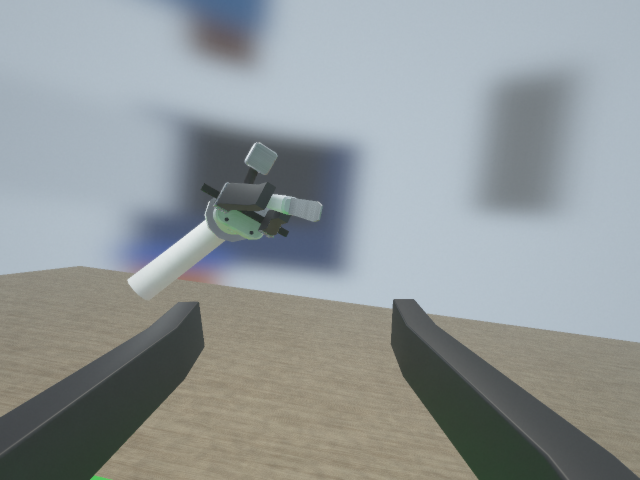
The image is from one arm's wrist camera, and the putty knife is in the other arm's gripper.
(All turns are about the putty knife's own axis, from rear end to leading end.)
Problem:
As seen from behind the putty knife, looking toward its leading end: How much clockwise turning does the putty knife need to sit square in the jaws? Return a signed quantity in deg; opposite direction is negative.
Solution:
-19.2
